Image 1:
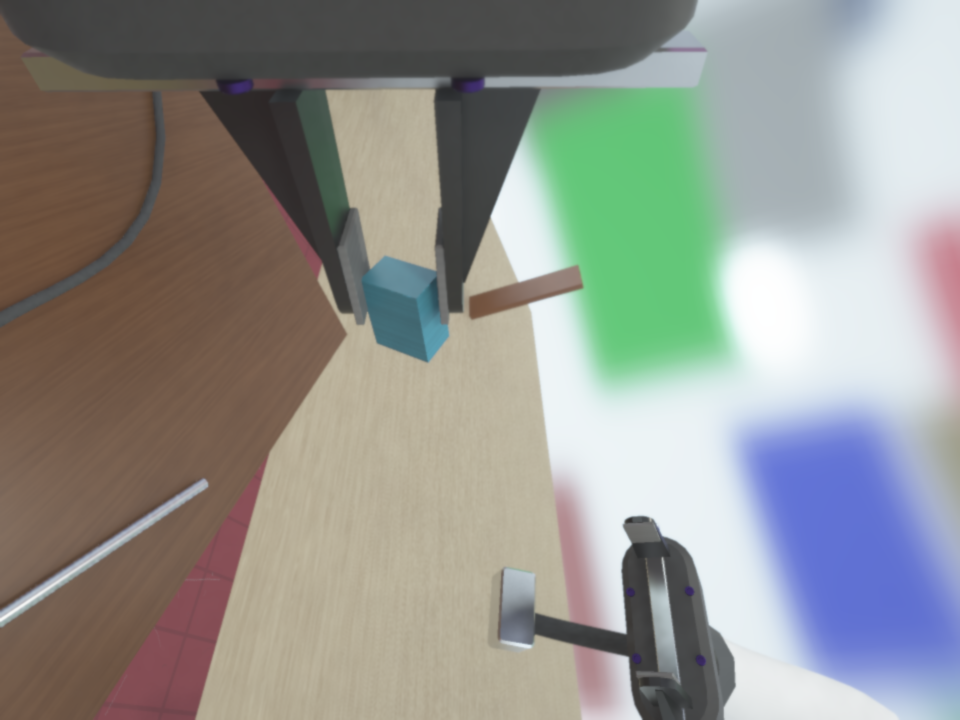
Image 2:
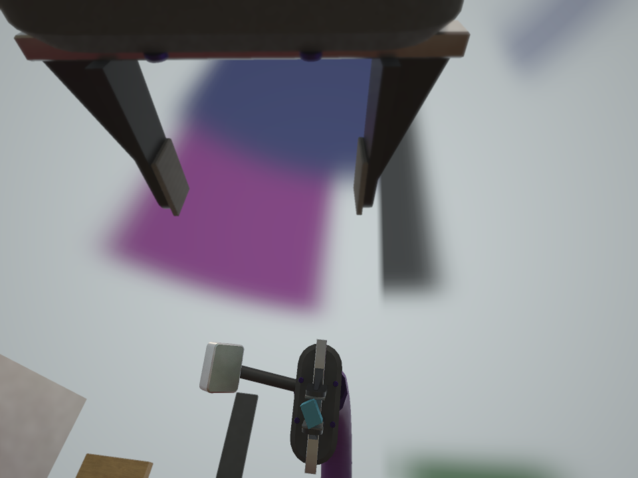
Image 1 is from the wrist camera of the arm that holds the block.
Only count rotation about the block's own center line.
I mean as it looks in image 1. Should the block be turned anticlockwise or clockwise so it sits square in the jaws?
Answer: anticlockwise
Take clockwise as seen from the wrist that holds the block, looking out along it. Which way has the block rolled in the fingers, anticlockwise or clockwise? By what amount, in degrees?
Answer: clockwise, 28°
